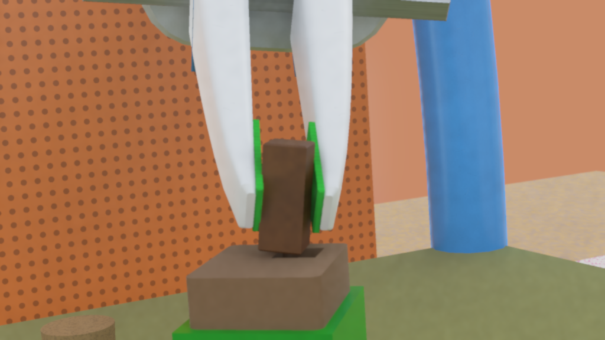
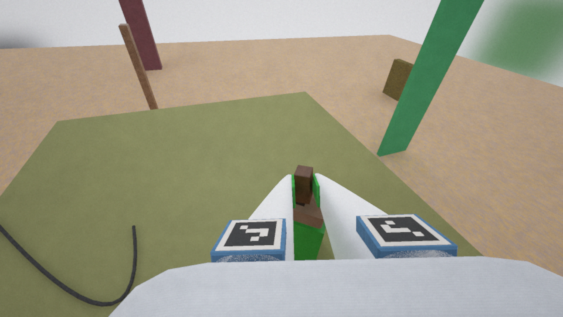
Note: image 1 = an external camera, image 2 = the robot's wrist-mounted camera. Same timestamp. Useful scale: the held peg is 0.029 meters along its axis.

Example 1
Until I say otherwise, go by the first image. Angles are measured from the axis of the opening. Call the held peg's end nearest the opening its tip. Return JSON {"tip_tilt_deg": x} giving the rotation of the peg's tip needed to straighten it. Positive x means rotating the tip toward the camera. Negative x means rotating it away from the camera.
{"tip_tilt_deg": 2}
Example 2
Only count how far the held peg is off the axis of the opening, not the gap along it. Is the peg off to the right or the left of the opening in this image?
The left
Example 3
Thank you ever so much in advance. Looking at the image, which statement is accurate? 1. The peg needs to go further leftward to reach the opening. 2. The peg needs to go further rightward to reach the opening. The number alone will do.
2
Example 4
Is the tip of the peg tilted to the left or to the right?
The tip is tilted to the left.
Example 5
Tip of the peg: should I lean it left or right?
Right.
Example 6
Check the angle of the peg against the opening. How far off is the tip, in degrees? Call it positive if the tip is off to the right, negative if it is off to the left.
-7°
